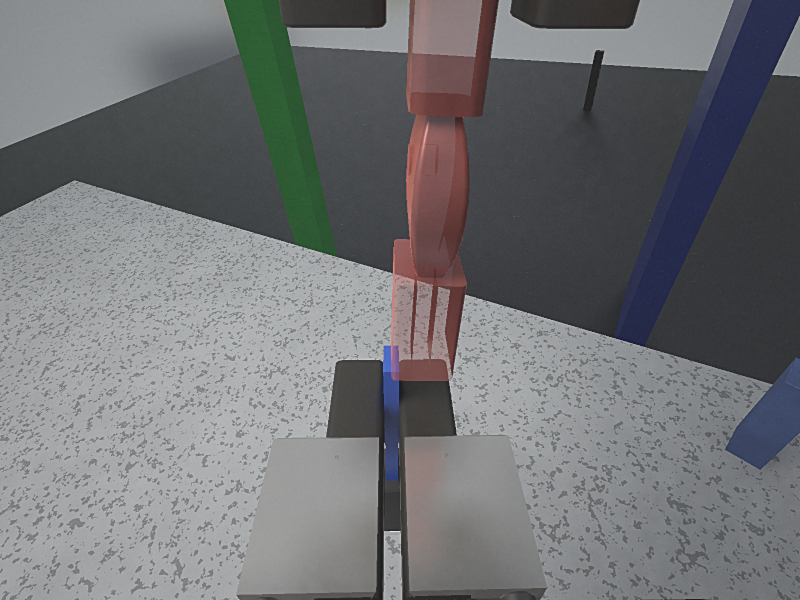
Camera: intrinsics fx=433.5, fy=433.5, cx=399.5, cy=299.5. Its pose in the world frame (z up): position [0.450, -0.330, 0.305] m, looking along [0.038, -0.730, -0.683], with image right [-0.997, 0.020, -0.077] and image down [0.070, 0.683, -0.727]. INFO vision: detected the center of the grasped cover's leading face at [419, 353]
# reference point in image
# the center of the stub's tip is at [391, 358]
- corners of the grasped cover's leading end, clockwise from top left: [390, 329], [444, 329], [452, 382], [391, 381]
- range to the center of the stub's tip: 9.9 cm
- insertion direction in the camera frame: [-0.01, 0.72, 0.69]
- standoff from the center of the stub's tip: 1.3 mm
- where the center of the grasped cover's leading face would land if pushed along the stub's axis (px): [419, 357]
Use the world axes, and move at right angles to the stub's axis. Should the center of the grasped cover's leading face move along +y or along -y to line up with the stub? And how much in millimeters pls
0.2 mm +y
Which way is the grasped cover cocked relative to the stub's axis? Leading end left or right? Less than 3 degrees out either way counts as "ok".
ok
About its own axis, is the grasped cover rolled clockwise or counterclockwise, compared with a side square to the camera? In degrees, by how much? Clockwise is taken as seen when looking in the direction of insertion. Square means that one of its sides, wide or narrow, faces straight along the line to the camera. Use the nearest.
7 degrees counterclockwise
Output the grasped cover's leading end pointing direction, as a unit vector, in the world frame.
[0.12, 0.12, -0.99]
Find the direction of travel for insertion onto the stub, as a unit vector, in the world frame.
[0.09, -0.01, -1.00]
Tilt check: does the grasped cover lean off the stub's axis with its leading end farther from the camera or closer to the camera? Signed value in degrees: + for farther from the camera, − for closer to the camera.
-7
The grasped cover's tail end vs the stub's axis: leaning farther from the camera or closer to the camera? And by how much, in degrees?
7 degrees farther
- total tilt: 7 degrees
